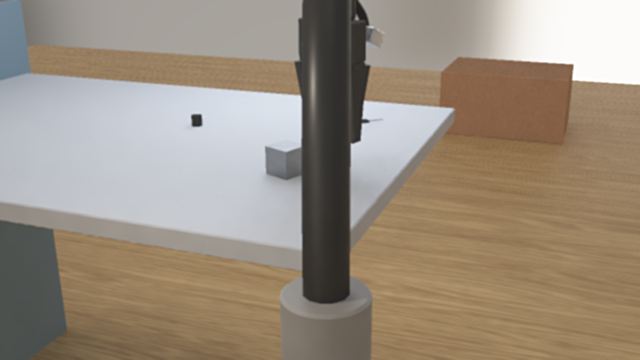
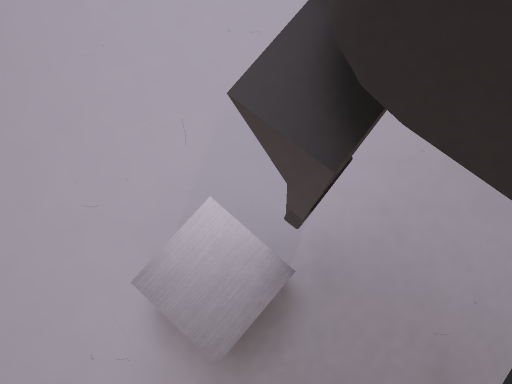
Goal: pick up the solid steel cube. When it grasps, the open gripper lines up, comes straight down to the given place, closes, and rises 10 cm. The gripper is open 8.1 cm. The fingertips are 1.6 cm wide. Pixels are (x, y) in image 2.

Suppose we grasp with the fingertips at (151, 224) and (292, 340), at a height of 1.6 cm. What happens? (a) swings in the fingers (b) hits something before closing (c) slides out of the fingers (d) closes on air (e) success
e
